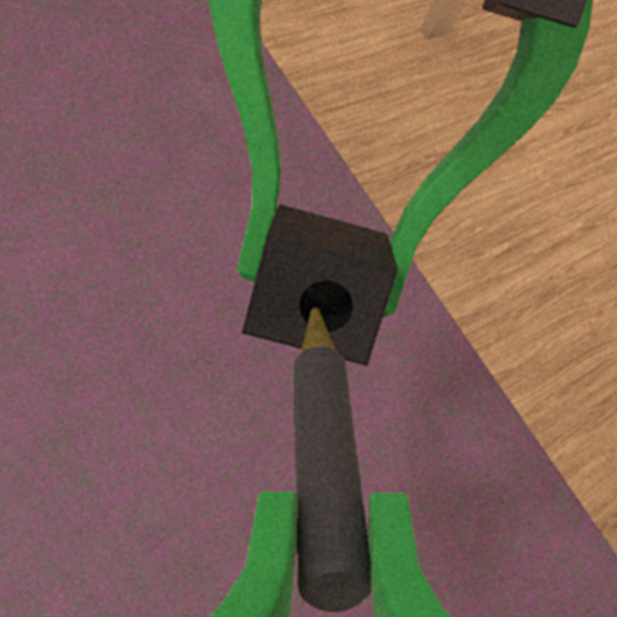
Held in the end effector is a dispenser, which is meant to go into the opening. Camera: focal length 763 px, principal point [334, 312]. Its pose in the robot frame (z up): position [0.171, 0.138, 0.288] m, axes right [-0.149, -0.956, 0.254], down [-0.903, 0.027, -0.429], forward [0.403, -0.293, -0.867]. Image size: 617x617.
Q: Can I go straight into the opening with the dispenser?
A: Not yet. Swing the dispenser's back end 5 deg to the left and 13 deg nearer to the camera, pivoting on its leading end. Shift the dispenser 2.2 mm to the right. Then guide it straight in.
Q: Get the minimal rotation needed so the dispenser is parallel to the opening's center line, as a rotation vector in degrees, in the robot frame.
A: [-1, 13, -6]
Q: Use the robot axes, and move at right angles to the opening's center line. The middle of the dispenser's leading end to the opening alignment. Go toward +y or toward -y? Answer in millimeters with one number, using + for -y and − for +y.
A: 2.1
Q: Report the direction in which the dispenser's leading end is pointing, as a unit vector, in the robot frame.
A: [0.82, -0.21, -0.53]
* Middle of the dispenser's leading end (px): [315, 311]
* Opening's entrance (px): [326, 306]
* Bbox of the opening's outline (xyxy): [299, 280, 353, 331]
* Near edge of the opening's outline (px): [328, 280]
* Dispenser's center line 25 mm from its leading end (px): [320, 383]
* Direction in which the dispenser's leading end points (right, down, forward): [-0.06, -0.52, 0.85]
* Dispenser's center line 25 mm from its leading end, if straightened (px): [311, 354]
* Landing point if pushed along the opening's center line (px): [315, 310]
